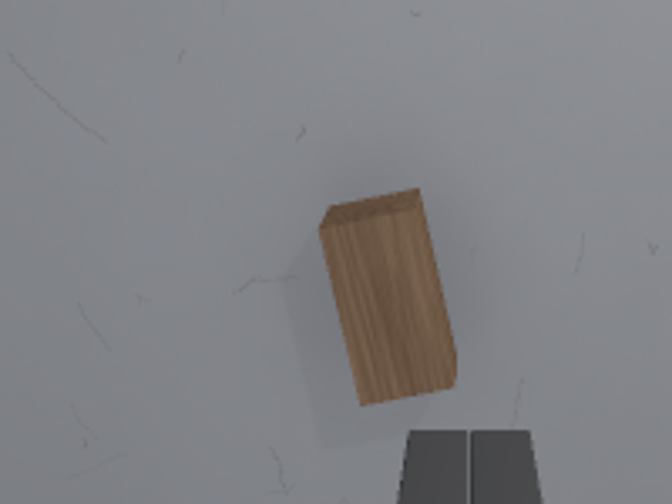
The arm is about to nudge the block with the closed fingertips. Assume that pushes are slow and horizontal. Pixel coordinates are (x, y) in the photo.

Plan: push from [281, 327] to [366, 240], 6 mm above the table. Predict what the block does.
It slides, and turns clockwise by about 30° (seen from above).
